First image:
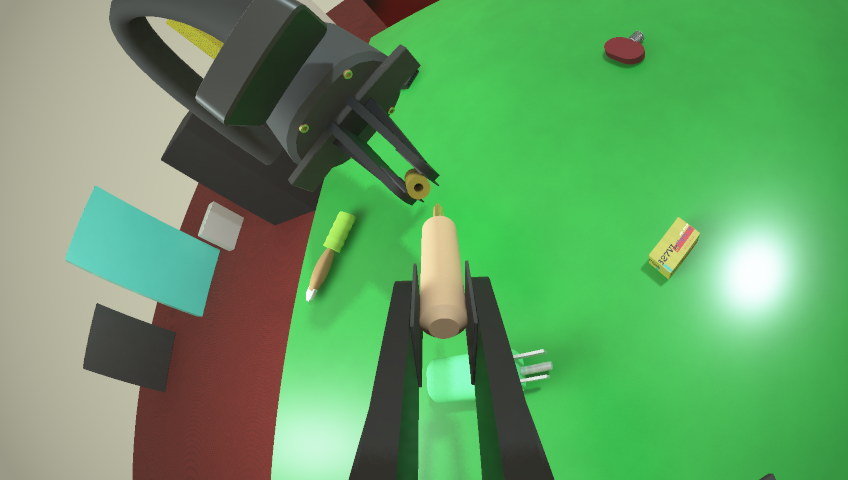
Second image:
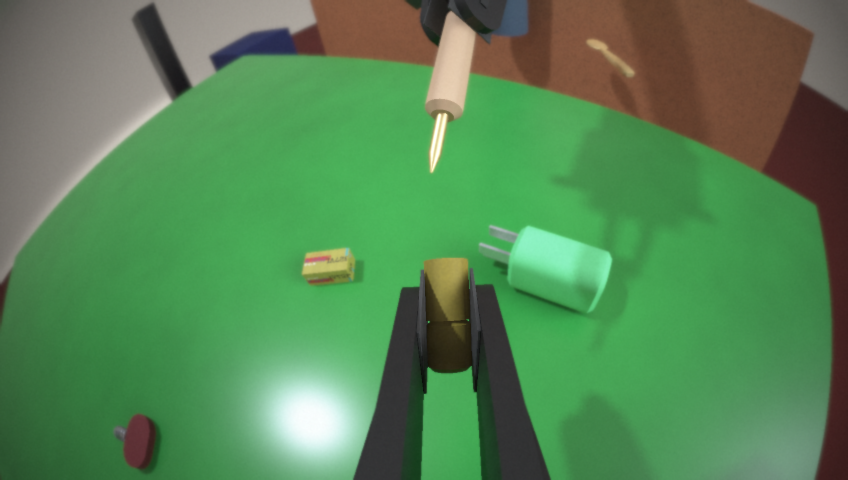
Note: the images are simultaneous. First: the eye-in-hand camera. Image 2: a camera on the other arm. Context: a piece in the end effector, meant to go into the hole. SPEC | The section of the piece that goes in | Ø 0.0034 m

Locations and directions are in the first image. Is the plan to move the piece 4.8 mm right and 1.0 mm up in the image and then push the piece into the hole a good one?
Not yet. That move goes the wrong way. Tilt the piece's tail end 6 degrees right and 12 degrees up in the image, pivoting on its leading end. Move the piece 4.8 mm left and 1.0 mm up in the image. Then push it straight in.
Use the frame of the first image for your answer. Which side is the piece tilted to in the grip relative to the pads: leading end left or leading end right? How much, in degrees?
0 degrees
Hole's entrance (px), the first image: (418, 187)
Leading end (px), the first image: (437, 203)
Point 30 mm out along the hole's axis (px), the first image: (426, 206)
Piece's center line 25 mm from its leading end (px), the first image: (439, 241)
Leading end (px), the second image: (431, 172)
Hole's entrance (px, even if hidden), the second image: (445, 260)
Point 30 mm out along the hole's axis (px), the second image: (438, 136)
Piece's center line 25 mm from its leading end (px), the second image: (447, 93)
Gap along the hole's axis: 22.2 mm
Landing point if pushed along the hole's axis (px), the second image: (435, 263)
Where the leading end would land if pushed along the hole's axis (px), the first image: (430, 190)
